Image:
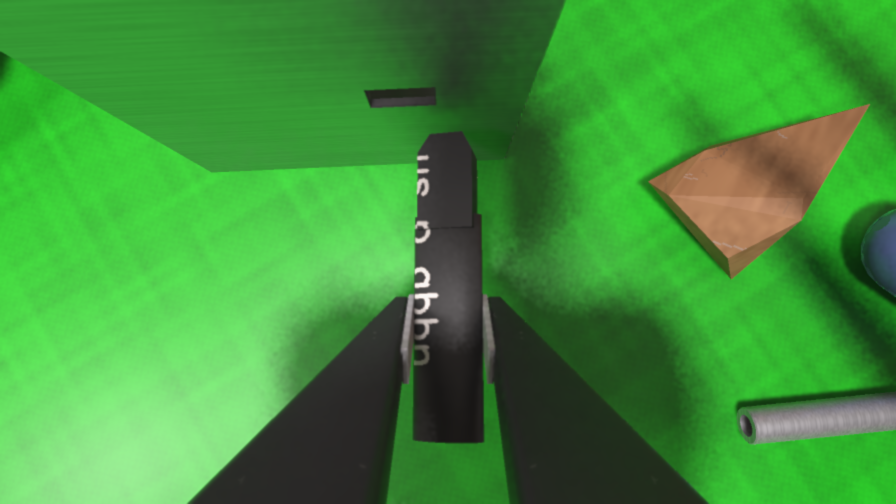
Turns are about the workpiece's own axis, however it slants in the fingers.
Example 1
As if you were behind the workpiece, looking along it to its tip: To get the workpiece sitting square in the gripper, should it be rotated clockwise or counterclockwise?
clockwise

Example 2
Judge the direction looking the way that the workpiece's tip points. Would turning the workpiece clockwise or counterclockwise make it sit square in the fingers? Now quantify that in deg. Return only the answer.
12° clockwise

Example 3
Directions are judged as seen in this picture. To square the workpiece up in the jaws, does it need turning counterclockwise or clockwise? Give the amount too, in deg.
12° clockwise

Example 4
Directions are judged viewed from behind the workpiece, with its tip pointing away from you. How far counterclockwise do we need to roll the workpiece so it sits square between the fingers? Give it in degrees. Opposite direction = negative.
-12
